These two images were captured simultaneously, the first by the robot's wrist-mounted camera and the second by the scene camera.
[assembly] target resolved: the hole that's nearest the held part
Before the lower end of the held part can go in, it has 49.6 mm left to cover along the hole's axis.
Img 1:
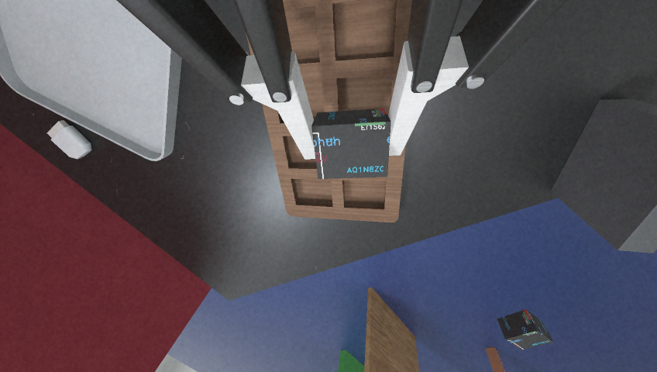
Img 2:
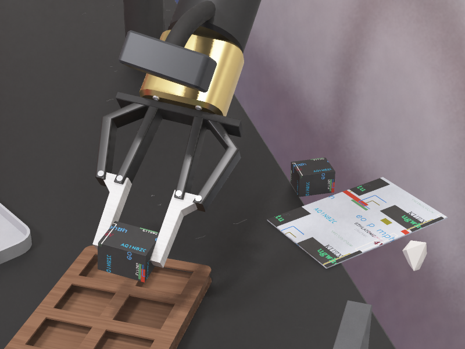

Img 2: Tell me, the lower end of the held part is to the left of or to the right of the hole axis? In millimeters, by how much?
8 mm left
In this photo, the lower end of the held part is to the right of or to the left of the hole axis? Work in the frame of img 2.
left
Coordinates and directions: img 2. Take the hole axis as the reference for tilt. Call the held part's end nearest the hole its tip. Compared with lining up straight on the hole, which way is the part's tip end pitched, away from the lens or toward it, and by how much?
Away from the lens, 3°
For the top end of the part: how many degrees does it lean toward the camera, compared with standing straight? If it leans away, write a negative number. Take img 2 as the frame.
+3°
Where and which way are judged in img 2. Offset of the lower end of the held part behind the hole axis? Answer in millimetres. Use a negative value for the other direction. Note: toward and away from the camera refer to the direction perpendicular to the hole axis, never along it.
-6
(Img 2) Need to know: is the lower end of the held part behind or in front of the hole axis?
in front
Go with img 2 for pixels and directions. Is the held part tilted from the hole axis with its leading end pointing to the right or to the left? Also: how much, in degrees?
6° left
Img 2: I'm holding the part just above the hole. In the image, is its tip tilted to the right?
No
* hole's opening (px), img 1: (363, 100)
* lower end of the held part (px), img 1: (350, 135)
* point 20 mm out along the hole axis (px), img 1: (362, 106)
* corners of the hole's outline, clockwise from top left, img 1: (336, 78), (392, 74), (389, 120), (339, 122)
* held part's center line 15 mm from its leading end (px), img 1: (351, 145)
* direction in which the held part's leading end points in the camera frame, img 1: [0.07, -0.52, 0.85]
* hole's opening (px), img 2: (144, 311)
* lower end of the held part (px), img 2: (129, 264)
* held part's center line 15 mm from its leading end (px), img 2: (129, 247)
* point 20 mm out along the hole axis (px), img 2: (142, 290)
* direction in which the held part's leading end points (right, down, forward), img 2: [-0.10, 0.85, 0.52]
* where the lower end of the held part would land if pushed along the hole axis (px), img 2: (134, 317)
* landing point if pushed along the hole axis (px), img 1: (357, 112)
